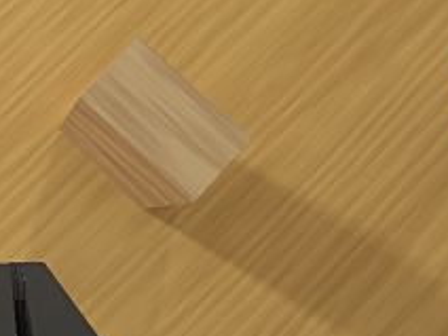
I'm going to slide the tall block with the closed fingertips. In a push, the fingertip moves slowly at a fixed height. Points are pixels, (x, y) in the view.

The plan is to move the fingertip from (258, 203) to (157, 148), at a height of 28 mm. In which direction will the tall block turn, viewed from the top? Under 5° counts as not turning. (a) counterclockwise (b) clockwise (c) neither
c
